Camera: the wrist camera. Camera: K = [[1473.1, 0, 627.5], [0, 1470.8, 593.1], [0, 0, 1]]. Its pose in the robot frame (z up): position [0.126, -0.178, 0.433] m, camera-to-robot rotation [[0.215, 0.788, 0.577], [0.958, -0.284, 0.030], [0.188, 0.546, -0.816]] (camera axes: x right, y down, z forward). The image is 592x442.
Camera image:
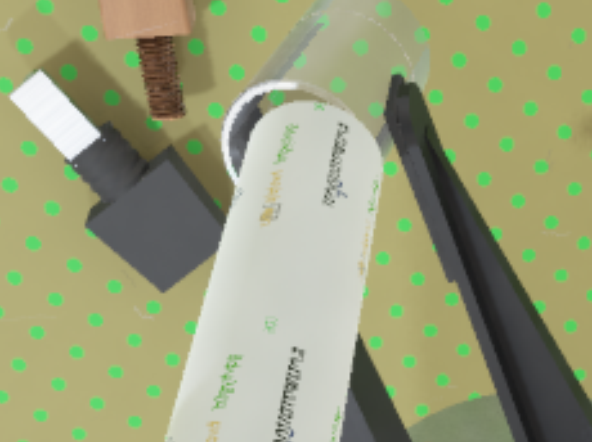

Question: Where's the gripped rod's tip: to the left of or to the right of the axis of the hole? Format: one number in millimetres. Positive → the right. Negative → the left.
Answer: 5
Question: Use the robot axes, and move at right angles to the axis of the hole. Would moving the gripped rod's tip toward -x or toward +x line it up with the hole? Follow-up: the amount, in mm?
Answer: +x, 1 mm
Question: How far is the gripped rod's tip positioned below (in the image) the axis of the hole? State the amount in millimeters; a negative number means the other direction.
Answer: -2
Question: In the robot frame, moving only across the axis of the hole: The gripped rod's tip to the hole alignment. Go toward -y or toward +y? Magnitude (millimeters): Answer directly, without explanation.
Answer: -y, 5 mm
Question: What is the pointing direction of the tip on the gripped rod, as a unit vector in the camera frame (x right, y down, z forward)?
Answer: [-0.02, -0.74, 0.67]
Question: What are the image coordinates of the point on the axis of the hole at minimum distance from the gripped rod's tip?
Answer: (284, 175)
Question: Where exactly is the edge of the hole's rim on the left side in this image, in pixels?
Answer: (229, 154)
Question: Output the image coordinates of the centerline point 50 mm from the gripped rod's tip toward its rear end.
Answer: (269, 372)
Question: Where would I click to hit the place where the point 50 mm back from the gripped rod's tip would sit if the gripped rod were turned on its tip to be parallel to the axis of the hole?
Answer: (217, 318)
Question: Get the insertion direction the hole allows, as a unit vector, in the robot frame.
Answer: [-0.02, 0.28, -0.96]
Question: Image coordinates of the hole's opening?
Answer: (296, 156)
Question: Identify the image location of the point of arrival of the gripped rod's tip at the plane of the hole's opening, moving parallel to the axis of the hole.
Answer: (327, 143)
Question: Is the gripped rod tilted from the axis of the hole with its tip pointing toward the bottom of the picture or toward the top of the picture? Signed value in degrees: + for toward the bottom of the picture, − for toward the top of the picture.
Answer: -9
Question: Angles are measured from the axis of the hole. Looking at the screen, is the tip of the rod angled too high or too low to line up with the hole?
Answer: Too high
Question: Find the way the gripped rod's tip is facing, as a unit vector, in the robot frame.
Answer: [-0.20, 0.21, -0.96]
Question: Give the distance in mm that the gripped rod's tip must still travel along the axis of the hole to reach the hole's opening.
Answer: 7 mm
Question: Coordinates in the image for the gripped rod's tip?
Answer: (315, 162)
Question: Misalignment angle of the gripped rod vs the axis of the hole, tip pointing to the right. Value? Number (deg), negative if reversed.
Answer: -6
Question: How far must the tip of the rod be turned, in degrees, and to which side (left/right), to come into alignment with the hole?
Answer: 6 degrees, right
